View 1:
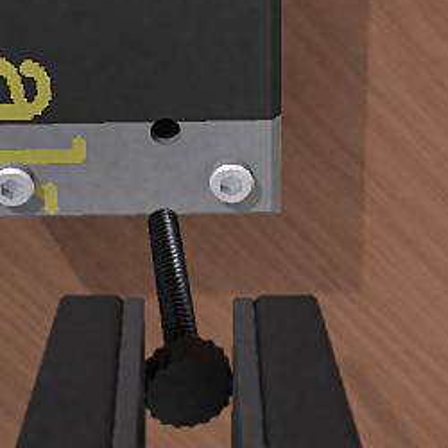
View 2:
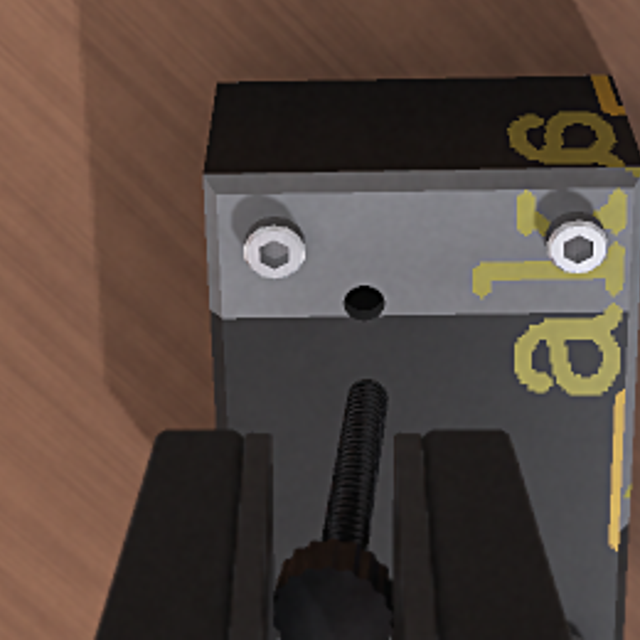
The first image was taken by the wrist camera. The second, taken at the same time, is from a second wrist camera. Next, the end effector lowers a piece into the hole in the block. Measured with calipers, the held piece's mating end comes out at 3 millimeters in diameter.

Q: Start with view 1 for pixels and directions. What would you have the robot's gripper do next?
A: Tilt the piece's tail end 8 degrees left and 3 degrees to the near side, pivoting on its tip. Move the piece 1.6 mm to the near side. Then guide it straight in.
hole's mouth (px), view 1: (165,131)
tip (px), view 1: (162,219)
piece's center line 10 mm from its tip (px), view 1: (175,302)
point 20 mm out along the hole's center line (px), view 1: (160,266)
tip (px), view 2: (368,396)
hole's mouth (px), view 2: (364,303)
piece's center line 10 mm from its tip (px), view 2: (351,501)
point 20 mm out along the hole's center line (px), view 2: (370,507)
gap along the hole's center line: 11.9 mm
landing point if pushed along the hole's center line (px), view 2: (364,285)
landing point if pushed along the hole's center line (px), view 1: (165,145)
